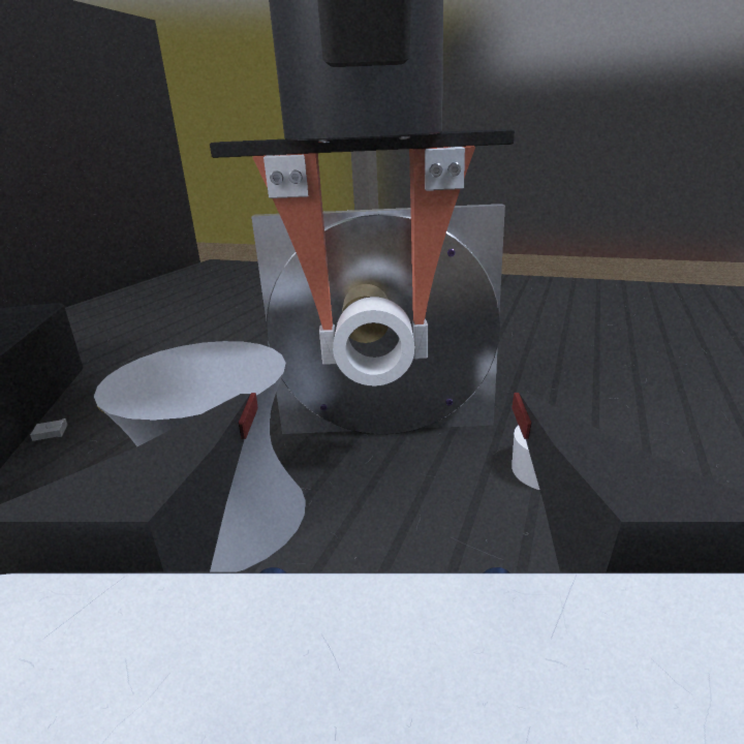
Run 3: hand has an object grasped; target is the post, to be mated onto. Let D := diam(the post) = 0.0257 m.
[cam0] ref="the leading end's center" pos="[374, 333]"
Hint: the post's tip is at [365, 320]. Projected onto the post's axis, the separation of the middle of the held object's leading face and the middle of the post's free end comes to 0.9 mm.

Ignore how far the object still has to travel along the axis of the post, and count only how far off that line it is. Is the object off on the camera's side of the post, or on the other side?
the other side
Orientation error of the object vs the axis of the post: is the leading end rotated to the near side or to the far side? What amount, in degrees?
0.0°
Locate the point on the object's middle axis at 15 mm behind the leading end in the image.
[373, 343]
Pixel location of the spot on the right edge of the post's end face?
[389, 321]
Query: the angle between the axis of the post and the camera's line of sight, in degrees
19.1
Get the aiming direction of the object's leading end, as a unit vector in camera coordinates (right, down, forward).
[-0.01, -0.40, 0.92]
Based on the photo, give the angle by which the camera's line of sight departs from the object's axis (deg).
20.5
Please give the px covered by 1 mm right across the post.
1.9
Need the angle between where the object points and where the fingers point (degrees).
88.0
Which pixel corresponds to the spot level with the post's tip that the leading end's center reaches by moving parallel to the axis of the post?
[374, 332]
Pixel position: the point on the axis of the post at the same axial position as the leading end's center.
[365, 320]
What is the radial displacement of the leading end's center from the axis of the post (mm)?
8.5
